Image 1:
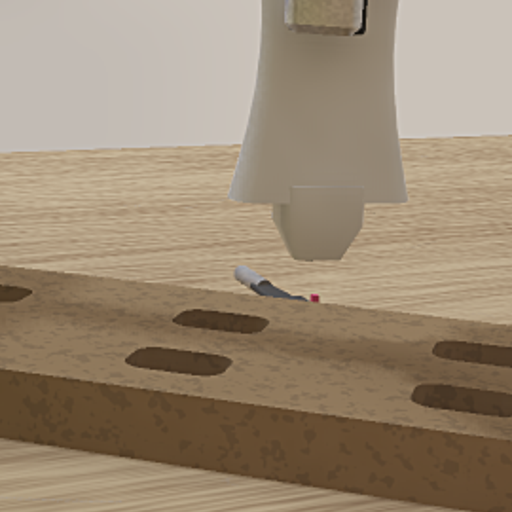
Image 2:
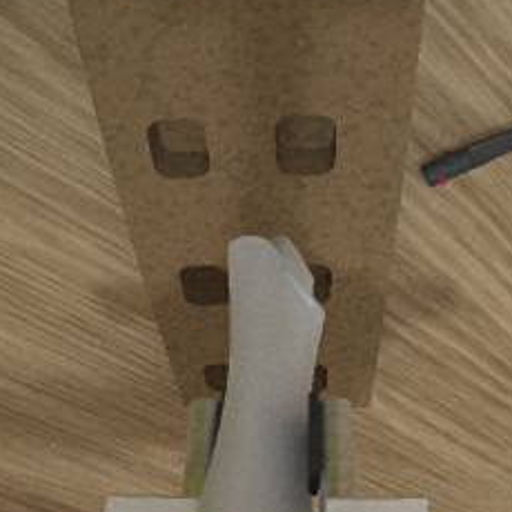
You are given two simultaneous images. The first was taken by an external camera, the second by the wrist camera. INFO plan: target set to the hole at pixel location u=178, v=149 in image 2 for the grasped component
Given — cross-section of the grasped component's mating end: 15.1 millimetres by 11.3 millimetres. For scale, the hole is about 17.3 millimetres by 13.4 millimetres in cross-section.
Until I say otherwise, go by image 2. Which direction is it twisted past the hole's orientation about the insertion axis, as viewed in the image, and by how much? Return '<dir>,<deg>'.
counterclockwise,27
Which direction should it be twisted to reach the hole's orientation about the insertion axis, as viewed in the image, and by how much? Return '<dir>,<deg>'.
clockwise,27
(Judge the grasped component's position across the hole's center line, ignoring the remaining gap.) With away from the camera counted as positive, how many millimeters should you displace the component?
-13.2 mm
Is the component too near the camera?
No
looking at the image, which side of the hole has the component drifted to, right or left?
right
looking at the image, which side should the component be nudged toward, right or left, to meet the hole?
left
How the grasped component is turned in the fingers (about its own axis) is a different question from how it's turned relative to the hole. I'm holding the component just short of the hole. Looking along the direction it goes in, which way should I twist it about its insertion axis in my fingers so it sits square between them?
Clockwise
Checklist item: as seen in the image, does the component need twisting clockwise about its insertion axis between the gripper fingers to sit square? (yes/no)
Yes
